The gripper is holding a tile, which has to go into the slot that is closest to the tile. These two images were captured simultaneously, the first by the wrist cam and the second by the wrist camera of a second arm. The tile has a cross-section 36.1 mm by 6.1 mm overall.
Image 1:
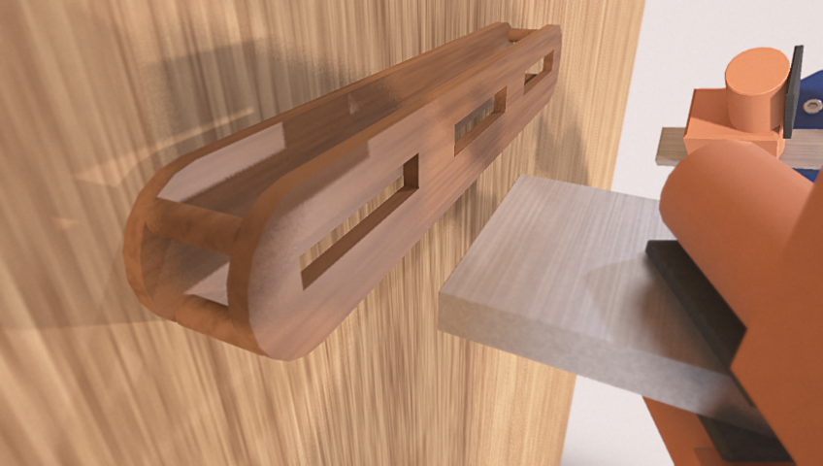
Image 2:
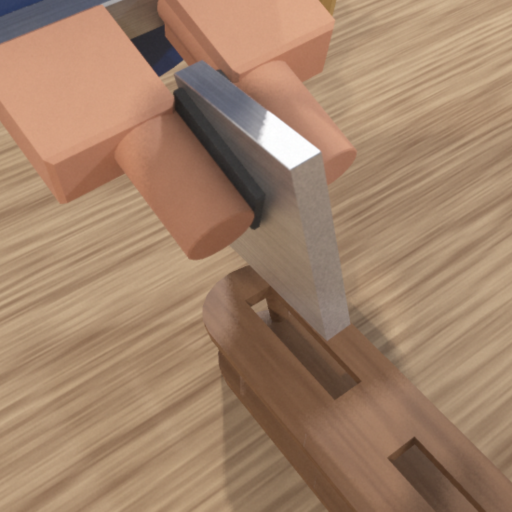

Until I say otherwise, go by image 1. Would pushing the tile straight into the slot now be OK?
Yes. It's lined up and straight, so guide it straight in.
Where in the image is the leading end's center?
(484, 239)
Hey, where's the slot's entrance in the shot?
(369, 211)
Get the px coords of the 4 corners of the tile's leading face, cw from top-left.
(520, 173), (516, 204), (436, 329), (438, 291)
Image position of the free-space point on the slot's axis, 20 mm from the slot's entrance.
(485, 236)
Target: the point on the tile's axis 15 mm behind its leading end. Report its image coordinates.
(588, 264)
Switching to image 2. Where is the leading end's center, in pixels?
(286, 283)
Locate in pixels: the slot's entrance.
(300, 338)
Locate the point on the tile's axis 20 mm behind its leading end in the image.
(270, 218)
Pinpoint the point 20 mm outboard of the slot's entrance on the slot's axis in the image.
(288, 282)
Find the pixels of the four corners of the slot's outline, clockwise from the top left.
(244, 300), (270, 285), (361, 381), (334, 400)
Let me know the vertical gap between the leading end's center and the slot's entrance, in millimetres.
19.9
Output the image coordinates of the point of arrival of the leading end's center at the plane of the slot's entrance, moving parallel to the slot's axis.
(298, 339)
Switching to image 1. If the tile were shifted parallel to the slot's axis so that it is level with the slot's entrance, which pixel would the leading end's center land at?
(369, 214)
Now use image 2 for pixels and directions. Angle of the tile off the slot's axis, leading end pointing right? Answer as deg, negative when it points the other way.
2
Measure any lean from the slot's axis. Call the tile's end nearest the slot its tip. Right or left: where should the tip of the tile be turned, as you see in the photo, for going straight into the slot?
left
